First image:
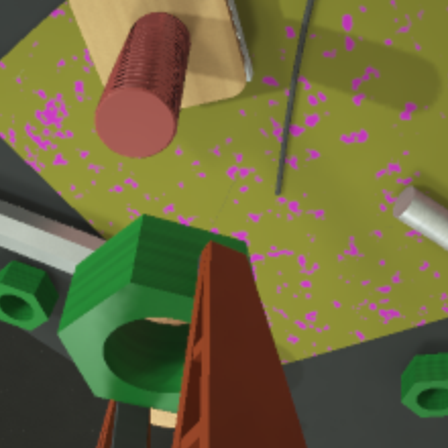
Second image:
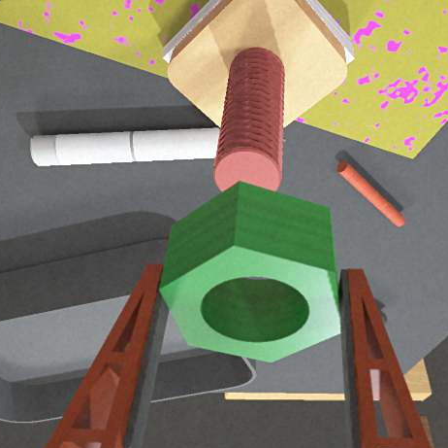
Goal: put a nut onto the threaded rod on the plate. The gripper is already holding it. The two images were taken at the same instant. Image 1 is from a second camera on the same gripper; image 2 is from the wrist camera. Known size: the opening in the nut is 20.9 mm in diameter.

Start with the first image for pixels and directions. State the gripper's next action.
Shift the nut 13.6 mm to the left and 9.5 mm toward the viewer. Then guide it straight on.
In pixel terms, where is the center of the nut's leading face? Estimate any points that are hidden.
(171, 288)
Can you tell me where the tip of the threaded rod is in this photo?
(134, 124)
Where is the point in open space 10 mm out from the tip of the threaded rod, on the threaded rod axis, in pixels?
(128, 146)
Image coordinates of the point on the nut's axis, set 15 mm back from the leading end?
(163, 349)
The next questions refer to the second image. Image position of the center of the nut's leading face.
(258, 247)
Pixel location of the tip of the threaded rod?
(247, 177)
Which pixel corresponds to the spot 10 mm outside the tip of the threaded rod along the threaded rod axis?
(244, 201)
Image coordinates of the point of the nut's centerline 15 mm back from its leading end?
(255, 303)
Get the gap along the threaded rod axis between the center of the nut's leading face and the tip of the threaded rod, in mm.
41.9 mm
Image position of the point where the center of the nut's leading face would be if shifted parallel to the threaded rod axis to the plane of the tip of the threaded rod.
(266, 131)
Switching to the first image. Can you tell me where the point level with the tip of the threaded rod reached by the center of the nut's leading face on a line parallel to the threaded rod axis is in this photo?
(185, 167)
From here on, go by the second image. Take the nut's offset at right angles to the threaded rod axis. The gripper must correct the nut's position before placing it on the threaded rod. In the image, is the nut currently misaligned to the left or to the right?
To the right
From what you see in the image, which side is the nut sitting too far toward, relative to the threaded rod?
The right
